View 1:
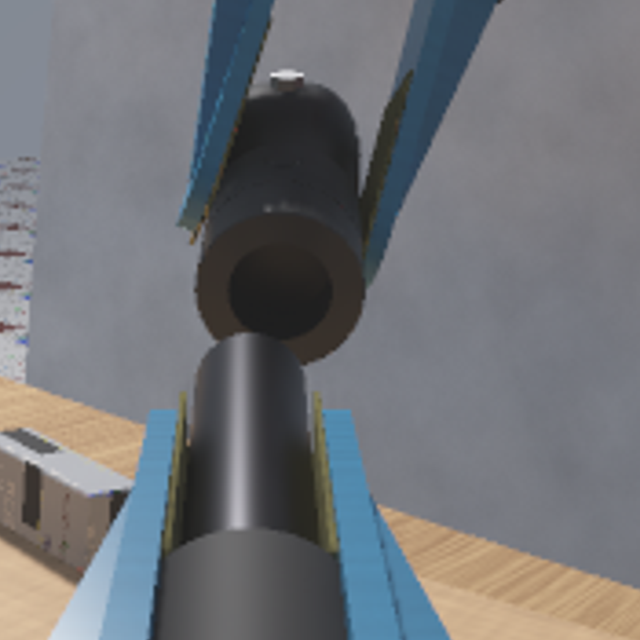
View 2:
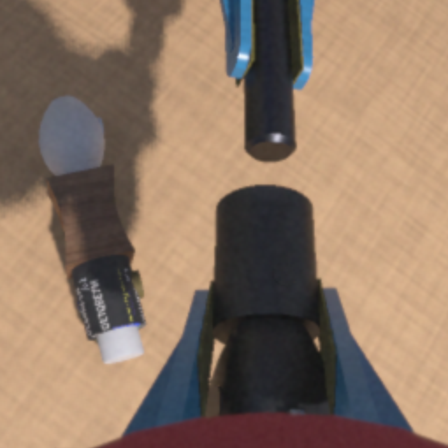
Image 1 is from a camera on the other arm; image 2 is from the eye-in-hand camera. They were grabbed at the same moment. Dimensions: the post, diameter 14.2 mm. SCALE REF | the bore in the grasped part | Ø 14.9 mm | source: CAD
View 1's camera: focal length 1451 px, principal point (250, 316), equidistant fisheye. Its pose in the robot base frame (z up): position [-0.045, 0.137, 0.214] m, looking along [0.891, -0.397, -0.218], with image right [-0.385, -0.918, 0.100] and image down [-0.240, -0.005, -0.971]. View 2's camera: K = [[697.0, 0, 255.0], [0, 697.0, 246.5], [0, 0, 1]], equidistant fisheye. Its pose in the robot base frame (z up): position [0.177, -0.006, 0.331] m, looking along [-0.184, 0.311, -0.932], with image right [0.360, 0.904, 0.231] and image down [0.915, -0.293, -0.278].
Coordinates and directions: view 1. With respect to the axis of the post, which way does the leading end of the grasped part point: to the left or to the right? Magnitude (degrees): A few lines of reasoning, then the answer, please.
Leading end at (280, 292)
50 mm back along its center line: (285, 181)
If it were straight, that would be at (274, 203)
The difference has a component of 12.0 px to the right
At about 5.75 px/mm, that's 12.0 / 5.75 = 2.1 mm
Its rear end leans asin(2.1 / 50) = 2° that way, so its leading end points to the left
So: Left, 2 degrees
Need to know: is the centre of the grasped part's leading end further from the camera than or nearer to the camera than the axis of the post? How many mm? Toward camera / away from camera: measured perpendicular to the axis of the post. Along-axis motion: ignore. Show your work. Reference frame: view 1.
View 1: leading end at (280, 292), post at (250, 380)
View 2: leading end at (264, 210), post at (270, 152)
Let g be the gap along the axis, d the offset away from view 1's camera, and s the offset to the right in view 1
s ≈ 4.4 mm
In view 1 it looks 12.5 mm out along the axis: 0.37 g - 0.93 d + 0.03 s = 12.5
In view 2 it looks 14.3 mm out along the axis: 0.86 g + 0.47 d - 0.2 s = 14.3
Solving: g = 20.5 mm, d = -5.2 mm
So: Nearer, 5.2 mm
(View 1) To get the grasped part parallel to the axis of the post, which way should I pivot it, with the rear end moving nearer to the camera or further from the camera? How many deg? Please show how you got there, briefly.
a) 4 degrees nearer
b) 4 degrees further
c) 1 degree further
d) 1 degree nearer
Leading end at (280, 292)
50 mm back along its center line: (285, 181)
If it were straight, that would be at (274, 203)
The difference has a component of 21.6 px nearer to the camera
At about 5.57 px/mm, that's 21.6 / 5.57 = 3.9 mm
Its rear end leans asin(3.9 / 50) = 4° that way, so its leading end points further from the camera
So: b
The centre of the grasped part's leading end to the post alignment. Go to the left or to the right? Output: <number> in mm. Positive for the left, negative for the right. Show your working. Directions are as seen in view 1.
Leading end at (280, 292), post at (250, 380)
Gap along the axis ≈ 20.5 mm
Pushed straight on, it lands at (283, 341)
Its miss has a component of 34.2 px to the right
Scale that way ≈ 7.77 px/mm
Offset = 34.2 / 7.77 = 4.4 mm
So: 4.4
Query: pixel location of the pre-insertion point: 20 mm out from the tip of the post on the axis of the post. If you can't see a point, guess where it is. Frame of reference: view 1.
(250, 329)
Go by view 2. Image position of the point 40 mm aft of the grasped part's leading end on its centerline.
(266, 364)
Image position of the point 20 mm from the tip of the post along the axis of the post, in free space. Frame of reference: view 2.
(272, 219)
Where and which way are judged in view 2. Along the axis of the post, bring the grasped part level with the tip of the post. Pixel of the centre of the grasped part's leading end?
(262, 139)
